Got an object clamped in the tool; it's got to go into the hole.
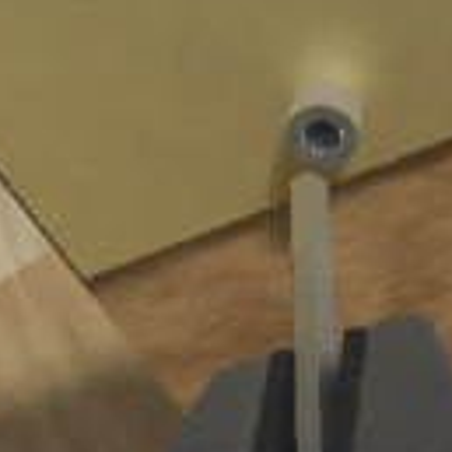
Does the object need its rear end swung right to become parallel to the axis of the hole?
No

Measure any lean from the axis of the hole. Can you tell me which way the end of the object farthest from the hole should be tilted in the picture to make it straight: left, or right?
Left
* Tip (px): [308, 186]
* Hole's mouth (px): [322, 137]
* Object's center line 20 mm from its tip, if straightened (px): [288, 295]
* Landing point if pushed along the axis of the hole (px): [317, 139]
